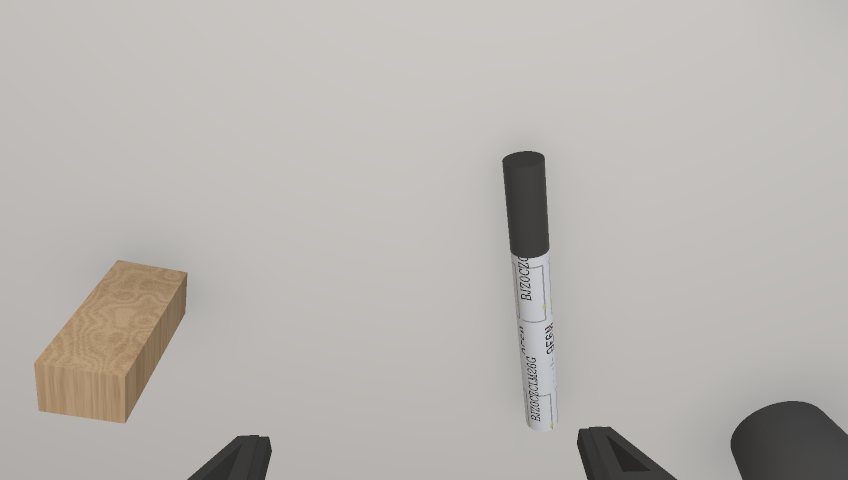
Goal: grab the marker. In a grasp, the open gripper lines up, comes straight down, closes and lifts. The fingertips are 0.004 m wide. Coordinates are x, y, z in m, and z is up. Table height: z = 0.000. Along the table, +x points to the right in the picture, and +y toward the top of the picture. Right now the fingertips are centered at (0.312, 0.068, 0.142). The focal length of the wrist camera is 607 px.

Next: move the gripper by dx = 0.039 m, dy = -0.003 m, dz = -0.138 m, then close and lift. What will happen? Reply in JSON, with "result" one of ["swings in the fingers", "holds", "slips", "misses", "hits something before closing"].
{"result": "holds"}
